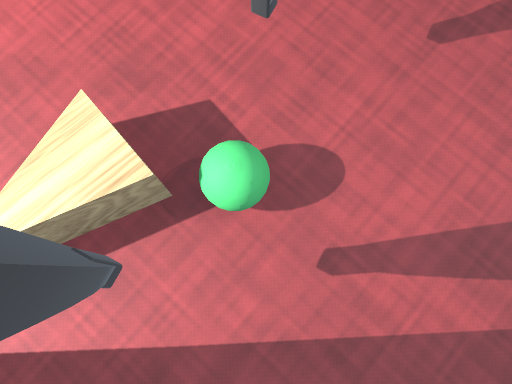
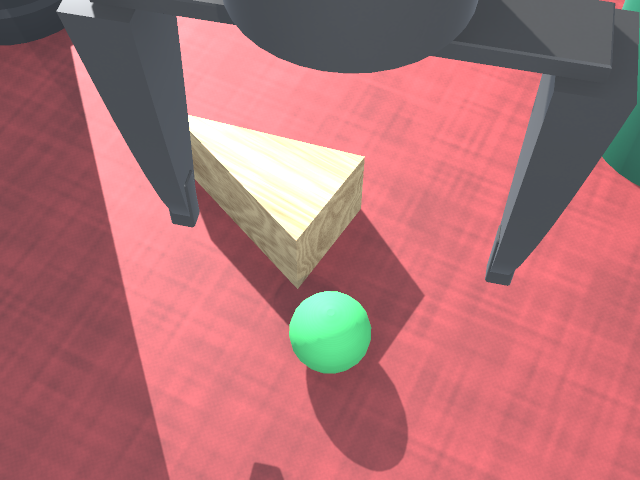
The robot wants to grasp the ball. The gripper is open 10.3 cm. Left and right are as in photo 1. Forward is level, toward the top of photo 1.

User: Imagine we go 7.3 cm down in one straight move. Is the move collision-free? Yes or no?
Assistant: No
